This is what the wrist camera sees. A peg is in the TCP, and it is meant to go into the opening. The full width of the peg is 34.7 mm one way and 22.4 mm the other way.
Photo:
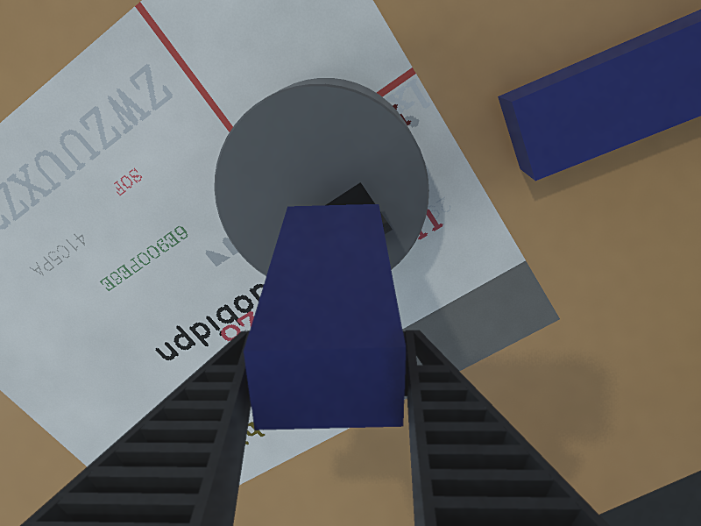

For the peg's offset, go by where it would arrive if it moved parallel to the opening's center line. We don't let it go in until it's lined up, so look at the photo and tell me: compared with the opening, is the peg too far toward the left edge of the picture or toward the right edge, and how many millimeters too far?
Toward the left edge, 2.0 mm
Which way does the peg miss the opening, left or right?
left
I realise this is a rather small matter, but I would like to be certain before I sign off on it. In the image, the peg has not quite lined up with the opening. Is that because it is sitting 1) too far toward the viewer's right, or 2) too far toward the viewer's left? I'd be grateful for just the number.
2
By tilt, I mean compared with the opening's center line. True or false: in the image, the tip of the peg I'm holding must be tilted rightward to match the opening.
True
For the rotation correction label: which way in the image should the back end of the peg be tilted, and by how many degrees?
Left, 2°
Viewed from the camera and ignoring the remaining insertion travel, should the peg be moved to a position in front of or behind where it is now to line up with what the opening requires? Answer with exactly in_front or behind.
behind
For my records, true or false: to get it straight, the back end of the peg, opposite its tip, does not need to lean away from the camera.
True
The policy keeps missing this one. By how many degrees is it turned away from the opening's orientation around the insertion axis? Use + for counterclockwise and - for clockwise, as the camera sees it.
-33°
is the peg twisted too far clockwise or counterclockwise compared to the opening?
clockwise
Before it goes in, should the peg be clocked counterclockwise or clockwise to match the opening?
counterclockwise
